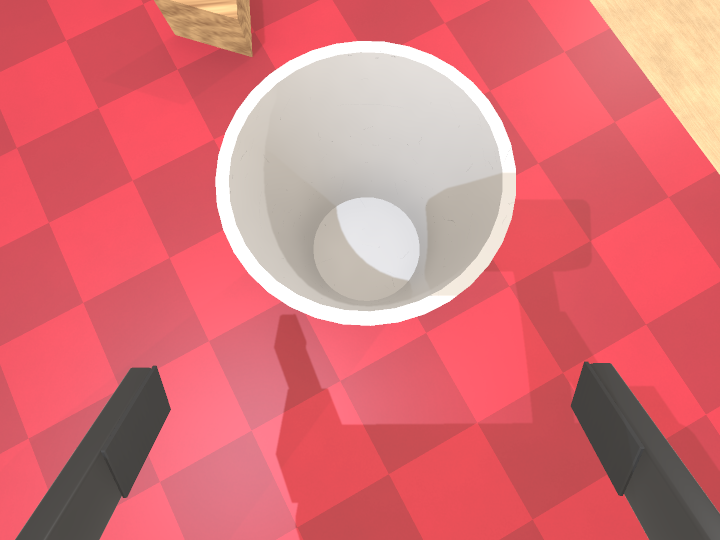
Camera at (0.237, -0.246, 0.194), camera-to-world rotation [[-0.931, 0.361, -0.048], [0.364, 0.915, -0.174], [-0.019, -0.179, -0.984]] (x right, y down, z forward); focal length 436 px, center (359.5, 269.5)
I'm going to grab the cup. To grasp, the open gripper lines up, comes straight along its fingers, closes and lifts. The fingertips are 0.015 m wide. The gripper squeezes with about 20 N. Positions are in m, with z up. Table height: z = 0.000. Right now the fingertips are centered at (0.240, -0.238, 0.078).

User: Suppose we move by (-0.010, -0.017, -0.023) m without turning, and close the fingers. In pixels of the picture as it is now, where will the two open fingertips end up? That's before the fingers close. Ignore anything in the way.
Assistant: (212, 319) and (547, 315)

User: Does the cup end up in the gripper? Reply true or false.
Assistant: false

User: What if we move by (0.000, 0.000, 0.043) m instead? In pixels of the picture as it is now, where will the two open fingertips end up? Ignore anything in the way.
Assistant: (44, 410) and (702, 404)

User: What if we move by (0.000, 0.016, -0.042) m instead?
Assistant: (232, 422) and (540, 419)

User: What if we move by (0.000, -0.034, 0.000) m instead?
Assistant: (128, 266) and (519, 261)
